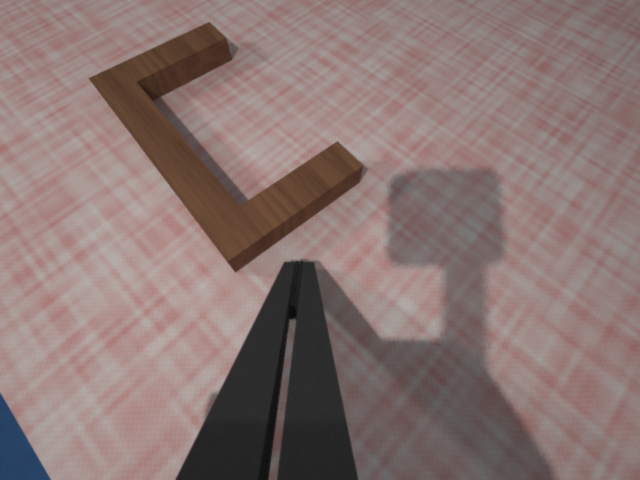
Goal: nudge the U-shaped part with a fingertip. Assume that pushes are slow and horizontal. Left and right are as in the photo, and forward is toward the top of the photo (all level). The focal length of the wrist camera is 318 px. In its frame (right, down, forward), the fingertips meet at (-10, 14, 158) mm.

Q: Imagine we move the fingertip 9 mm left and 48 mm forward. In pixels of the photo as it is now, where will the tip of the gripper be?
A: (285, 185)

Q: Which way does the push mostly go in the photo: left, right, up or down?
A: up

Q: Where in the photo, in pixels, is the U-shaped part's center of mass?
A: (201, 139)

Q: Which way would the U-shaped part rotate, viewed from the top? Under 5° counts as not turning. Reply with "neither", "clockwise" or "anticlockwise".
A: anticlockwise
